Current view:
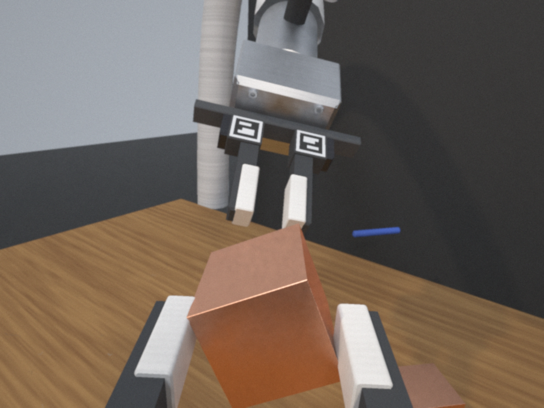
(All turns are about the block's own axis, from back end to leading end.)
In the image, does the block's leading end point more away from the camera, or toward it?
away
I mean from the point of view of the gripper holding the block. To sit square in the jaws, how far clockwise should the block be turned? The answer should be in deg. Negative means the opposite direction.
23
